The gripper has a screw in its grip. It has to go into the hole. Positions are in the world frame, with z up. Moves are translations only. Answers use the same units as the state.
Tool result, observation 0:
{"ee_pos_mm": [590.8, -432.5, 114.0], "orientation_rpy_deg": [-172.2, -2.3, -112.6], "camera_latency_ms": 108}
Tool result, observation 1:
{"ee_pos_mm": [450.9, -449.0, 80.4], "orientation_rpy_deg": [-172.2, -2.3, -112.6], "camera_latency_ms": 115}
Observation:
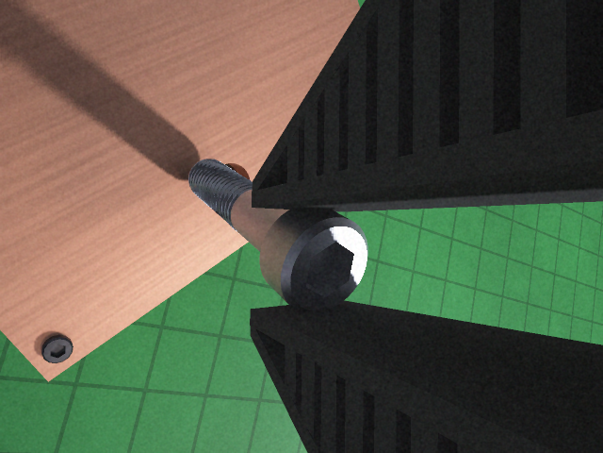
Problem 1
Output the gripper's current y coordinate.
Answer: -449.0 mm
